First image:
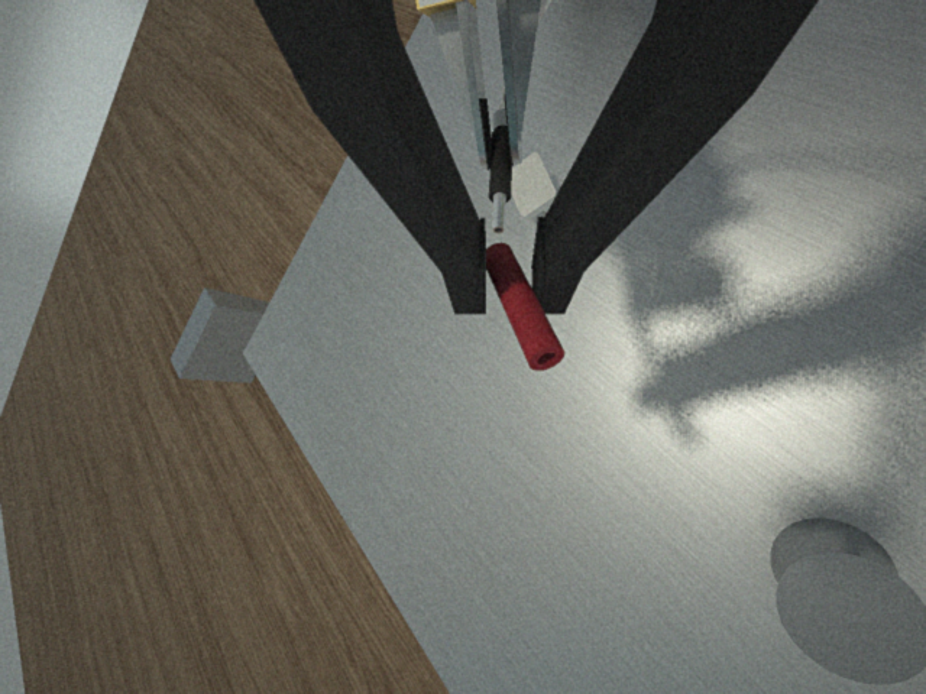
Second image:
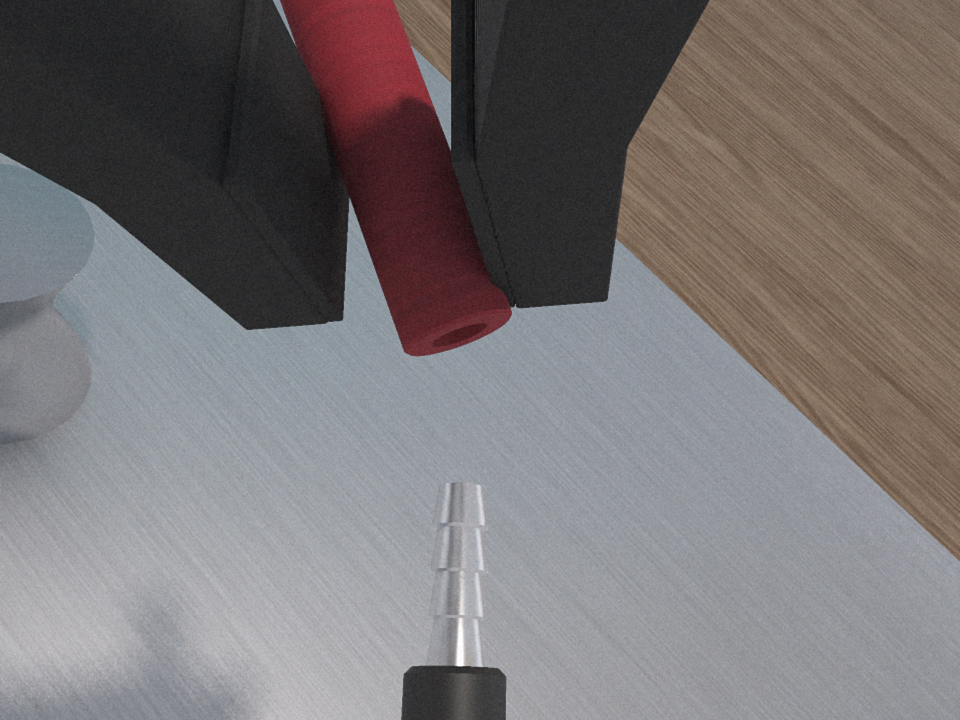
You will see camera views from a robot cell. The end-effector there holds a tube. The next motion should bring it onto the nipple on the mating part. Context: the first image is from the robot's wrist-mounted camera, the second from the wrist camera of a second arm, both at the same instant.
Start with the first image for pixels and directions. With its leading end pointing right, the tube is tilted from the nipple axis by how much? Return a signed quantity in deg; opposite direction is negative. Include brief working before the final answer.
Leading end at (496, 254)
30 mm back along its center line: (525, 314)
If it were straight, that would be at (493, 331)
The difference has a component of 30.8 px right
At about 3.17 px/mm, that's 30.8 / 3.17 = 9.7 mm
Its tail end leans asin(9.7 / 30) = 19° that way, so its leading end points left
Final answer: -19

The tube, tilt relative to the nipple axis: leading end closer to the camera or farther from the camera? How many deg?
farther, 15°

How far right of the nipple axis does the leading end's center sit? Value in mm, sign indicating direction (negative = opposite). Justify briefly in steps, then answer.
Leading end at (496, 254), nipple at (498, 230)
Gap along the axis ≈ 13.8 mm
Pushed straight on, it lands at (498, 223)
Its miss has a component of 0.4 px left
Scale that way ≈ 2.73 px/mm
Offset = 0.4 / 2.73 = 0.1 mm
Final answer: -0.1

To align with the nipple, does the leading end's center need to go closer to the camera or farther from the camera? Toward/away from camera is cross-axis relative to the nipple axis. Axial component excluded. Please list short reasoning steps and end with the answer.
The first image: leading end at (496, 254), nipple at (498, 230)
The second image: leading end at (459, 335), nipple at (460, 487)
Let g be the gap along the axis, d the offset away from the first image's camera, and s the offset to the right in the first image
s ≈ -0.2 mm
In the first image it looks 8.4 mm out along the axis: 0.77 g + 0.64 d = 8.4
In the second image it looks 14.2 mm out along the axis: 0.97 g - 0.23 d - 0.05 s = 14.2
Solving: g = 13.8 mm, d = -3.5 mm
Final answer: farther
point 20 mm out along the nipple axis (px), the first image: (496, 275)
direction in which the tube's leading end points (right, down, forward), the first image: [-0.25, -0.76, 0.60]
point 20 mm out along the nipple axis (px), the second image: (466, 292)
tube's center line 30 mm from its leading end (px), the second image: (358, 61)
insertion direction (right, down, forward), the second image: [-0.02, 0.93, -0.37]
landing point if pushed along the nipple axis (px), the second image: (454, 478)
